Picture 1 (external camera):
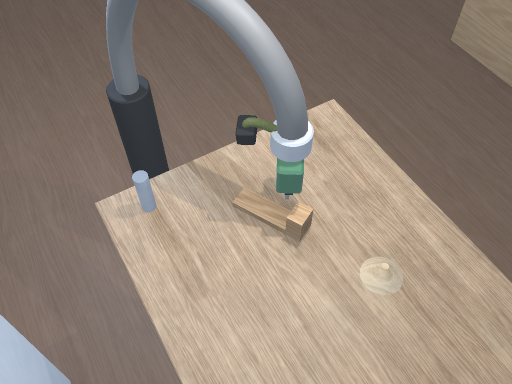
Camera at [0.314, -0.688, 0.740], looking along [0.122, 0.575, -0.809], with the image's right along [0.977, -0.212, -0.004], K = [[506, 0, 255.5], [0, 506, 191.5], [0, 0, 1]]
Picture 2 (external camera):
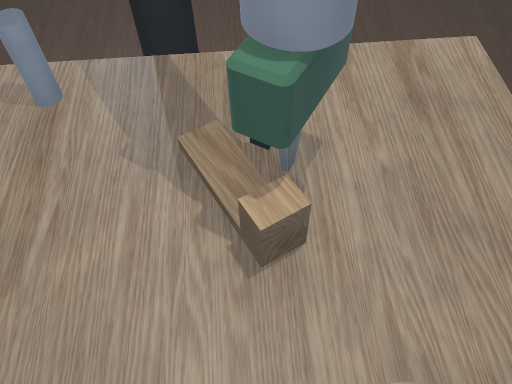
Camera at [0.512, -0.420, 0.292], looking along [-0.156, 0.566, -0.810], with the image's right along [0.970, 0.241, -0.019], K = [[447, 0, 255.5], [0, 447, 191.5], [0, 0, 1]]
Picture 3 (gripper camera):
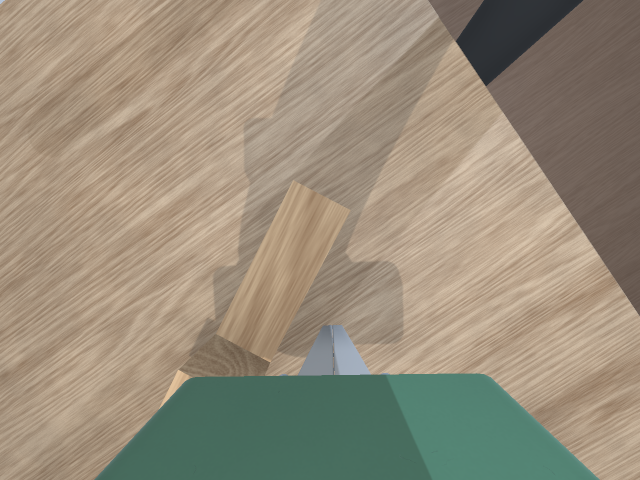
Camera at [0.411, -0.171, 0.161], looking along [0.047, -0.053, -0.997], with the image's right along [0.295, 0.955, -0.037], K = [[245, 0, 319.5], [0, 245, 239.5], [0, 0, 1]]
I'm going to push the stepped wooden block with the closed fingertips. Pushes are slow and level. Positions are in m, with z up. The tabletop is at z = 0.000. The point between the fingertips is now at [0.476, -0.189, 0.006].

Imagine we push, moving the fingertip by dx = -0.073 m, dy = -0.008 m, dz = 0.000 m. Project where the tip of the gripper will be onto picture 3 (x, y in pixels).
[287, 225]

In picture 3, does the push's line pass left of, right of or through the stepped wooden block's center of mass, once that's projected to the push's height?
Right of it

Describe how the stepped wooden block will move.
It slides, and turns counterclockwise by about 25° (seen from above).
